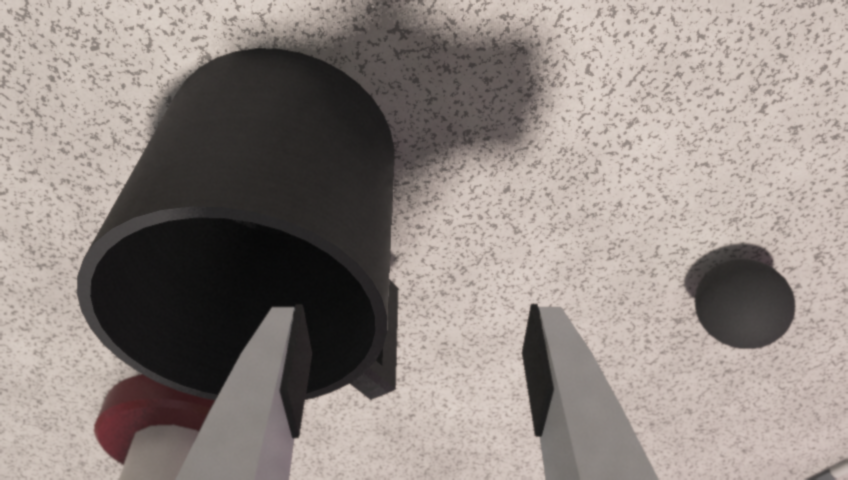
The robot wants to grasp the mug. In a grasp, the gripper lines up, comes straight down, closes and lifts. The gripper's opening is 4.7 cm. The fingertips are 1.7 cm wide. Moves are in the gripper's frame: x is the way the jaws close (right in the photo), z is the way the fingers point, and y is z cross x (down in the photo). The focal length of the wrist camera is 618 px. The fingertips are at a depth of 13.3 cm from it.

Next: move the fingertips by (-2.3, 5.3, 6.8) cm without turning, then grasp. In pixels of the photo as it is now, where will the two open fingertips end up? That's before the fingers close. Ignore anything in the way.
(284, 274) and (417, 273)

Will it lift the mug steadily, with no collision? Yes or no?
Yes
